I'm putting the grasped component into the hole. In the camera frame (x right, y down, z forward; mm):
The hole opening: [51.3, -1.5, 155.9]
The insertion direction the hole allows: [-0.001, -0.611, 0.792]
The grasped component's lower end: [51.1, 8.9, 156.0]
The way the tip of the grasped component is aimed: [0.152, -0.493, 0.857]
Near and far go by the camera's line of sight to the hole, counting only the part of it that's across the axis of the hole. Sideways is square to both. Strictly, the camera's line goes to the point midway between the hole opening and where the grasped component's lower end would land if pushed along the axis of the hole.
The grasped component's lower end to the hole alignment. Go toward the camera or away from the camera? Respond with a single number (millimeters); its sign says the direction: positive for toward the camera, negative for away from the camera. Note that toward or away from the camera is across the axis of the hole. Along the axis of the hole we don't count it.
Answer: 7
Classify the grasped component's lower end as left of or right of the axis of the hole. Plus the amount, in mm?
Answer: left, 4 mm
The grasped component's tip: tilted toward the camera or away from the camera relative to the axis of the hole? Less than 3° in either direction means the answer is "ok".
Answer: away
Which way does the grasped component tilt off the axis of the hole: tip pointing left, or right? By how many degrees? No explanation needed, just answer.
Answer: right, 4°
